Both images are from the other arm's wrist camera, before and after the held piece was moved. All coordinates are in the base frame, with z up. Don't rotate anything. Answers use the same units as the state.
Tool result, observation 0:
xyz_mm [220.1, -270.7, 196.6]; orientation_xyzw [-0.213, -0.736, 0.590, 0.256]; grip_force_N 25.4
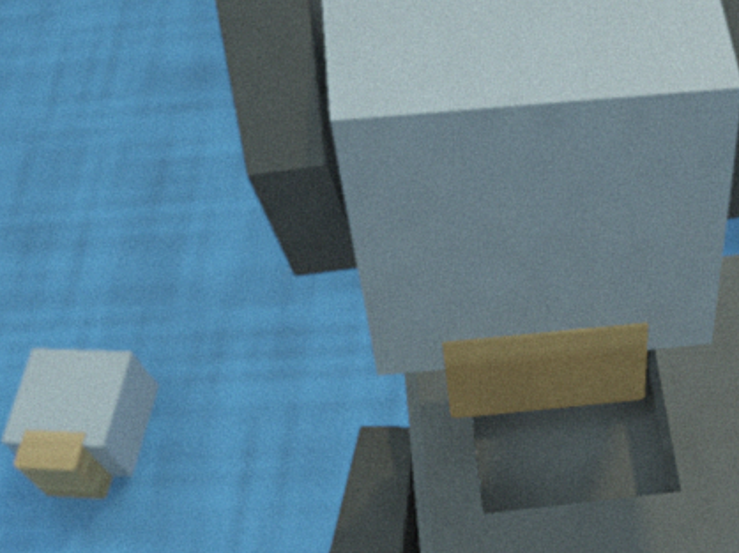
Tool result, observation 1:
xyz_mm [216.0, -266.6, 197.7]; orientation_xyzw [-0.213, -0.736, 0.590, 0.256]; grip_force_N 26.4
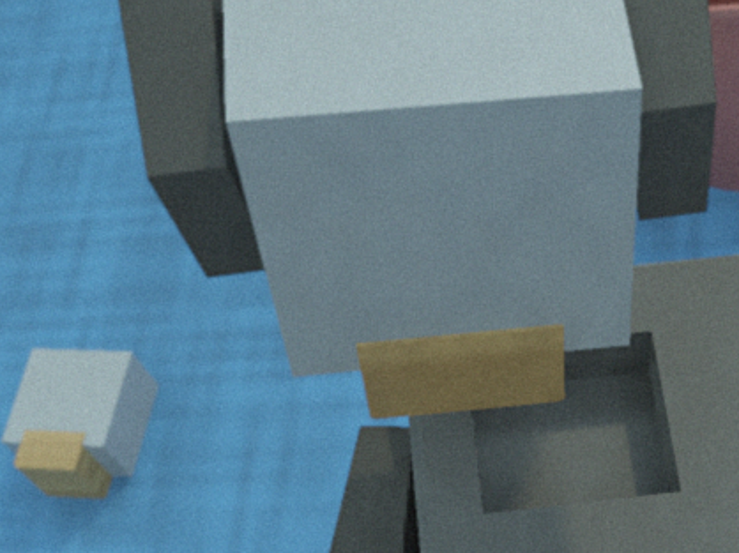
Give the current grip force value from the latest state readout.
26.4 N

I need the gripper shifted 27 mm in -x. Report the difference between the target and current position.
[-27.0, 0.0, 0.0]

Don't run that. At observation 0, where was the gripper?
[220.1, -270.7, 196.6]
